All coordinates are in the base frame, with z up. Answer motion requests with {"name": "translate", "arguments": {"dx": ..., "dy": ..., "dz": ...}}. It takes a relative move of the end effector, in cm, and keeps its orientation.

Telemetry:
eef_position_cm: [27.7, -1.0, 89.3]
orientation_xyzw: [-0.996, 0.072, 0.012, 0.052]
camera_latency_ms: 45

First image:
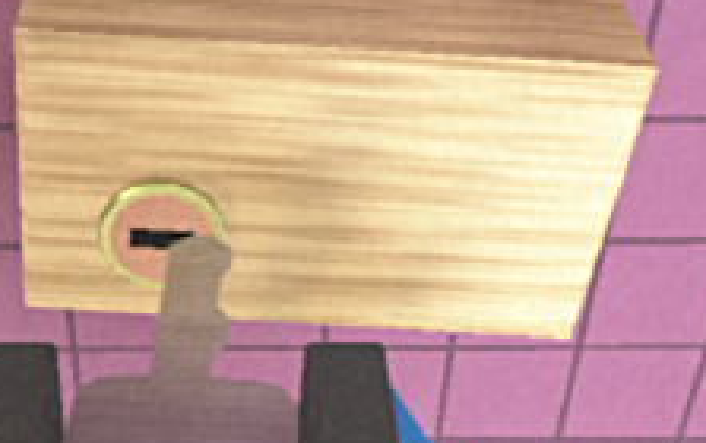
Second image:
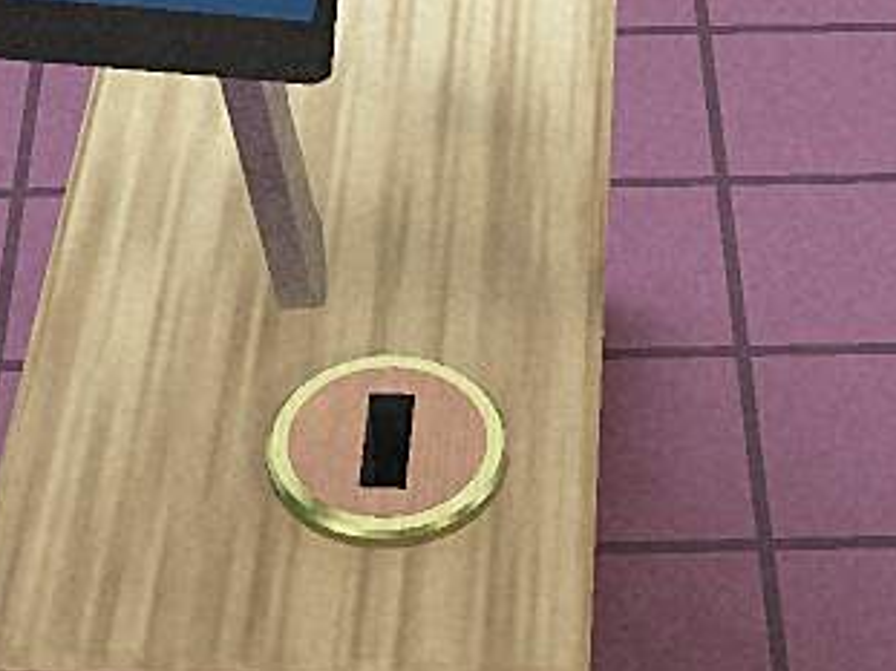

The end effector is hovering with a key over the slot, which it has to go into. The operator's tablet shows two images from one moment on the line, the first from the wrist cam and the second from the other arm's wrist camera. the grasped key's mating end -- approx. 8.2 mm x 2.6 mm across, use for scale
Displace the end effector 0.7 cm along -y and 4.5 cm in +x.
{"name": "translate", "arguments": {"dx": 4.5, "dy": -0.7, "dz": 0.0}}
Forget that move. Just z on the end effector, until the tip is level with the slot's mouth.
{"name": "translate", "arguments": {"dx": 0.0, "dy": 0.0, "dz": -0.9}}
